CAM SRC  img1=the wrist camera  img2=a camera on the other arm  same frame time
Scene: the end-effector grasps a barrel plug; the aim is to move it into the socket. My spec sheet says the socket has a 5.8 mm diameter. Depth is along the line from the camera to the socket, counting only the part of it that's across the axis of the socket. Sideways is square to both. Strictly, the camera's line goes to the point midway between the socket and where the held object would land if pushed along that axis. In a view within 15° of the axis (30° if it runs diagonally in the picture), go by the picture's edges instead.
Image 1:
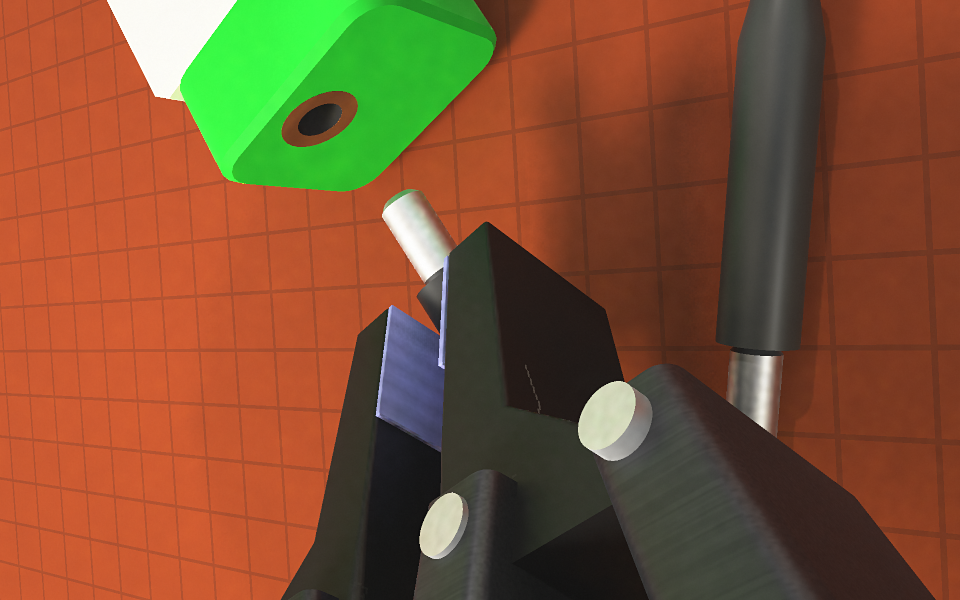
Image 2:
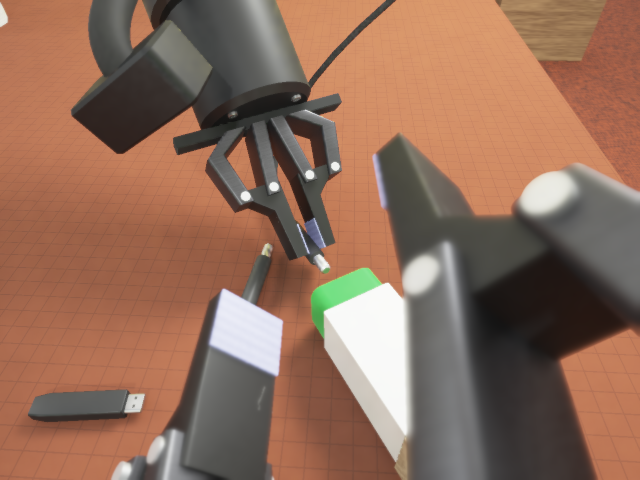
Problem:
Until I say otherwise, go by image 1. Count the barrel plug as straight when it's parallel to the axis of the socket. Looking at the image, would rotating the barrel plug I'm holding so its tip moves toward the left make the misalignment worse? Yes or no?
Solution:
Yes
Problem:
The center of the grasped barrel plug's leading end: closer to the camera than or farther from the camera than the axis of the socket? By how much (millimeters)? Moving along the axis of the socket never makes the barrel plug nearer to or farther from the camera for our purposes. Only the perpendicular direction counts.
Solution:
farther, 0.6 mm
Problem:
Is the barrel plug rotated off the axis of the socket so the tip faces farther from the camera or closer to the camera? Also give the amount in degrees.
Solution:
closer, 8°
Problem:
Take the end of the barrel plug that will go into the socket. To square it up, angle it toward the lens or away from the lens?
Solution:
Away from the lens
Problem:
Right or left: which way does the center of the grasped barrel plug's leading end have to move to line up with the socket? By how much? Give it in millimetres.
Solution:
left, 3.4 mm
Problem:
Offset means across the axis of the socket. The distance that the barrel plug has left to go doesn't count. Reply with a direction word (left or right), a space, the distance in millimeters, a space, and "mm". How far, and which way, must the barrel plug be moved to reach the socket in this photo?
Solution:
left 3.4 mm
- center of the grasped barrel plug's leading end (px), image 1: x=398, y=198
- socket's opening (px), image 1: x=320, y=119
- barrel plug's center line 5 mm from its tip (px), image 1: x=421, y=234
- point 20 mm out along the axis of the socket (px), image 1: x=397, y=255
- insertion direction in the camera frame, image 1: [-0.49, -0.83, 0.28]
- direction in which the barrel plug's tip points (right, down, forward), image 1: [-0.54, -0.83, 0.14]
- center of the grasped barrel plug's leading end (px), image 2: x=326, y=270
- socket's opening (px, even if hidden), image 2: x=344, y=284
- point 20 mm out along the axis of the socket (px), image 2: x=324, y=257
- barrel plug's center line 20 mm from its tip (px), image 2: x=309, y=248
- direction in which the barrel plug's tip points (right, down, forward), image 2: [0.44, 0.53, -0.72]
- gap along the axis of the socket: 13.7 mm
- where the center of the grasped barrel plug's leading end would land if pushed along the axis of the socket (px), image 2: x=340, y=289
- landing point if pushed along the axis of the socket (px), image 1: x=346, y=108
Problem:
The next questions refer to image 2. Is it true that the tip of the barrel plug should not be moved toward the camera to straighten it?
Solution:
Yes
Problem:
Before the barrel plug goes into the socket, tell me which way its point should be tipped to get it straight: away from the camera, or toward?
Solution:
Away
